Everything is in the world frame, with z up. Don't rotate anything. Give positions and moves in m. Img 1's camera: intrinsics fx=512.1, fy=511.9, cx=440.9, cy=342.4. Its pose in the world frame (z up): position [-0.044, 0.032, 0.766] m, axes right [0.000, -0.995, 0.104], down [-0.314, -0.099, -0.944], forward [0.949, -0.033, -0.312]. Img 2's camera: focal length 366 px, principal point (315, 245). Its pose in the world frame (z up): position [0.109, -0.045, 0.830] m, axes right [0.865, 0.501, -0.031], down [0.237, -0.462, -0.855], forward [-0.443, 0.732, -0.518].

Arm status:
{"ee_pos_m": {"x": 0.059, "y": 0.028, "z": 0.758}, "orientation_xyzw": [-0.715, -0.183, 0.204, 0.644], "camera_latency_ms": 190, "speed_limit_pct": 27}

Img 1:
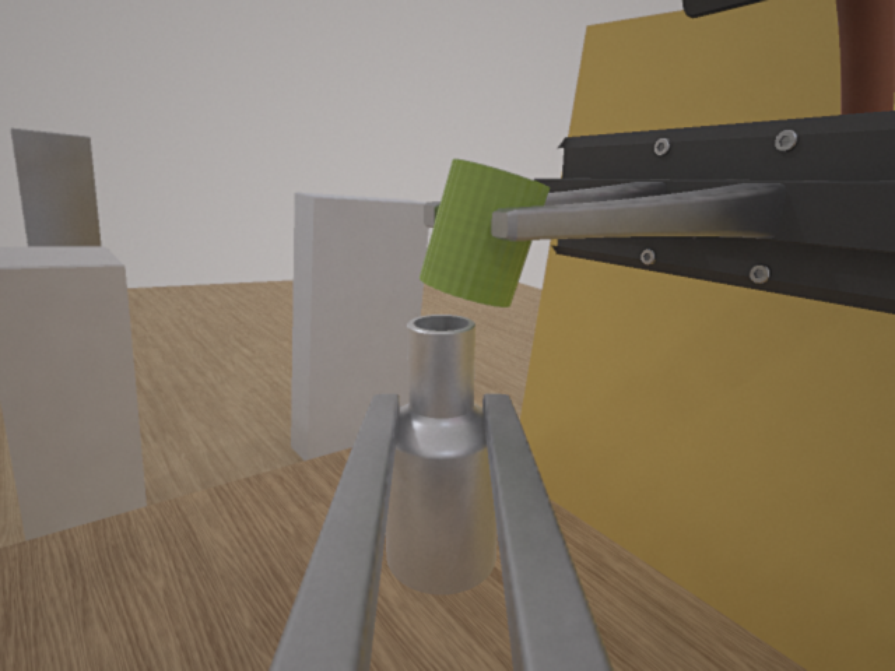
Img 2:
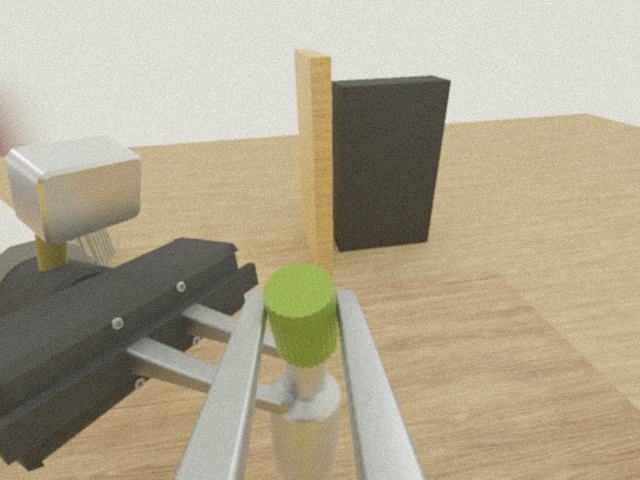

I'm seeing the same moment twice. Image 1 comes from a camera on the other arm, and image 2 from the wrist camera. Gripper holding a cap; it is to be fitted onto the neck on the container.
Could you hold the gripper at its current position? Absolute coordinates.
{"x": 0.059, "y": 0.028, "z": 0.758}
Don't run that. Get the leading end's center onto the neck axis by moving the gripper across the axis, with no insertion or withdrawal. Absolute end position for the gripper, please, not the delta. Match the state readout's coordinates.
{"x": 0.056, "y": 0.033, "z": 0.757}
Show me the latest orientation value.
[-0.715, -0.183, 0.204, 0.644]
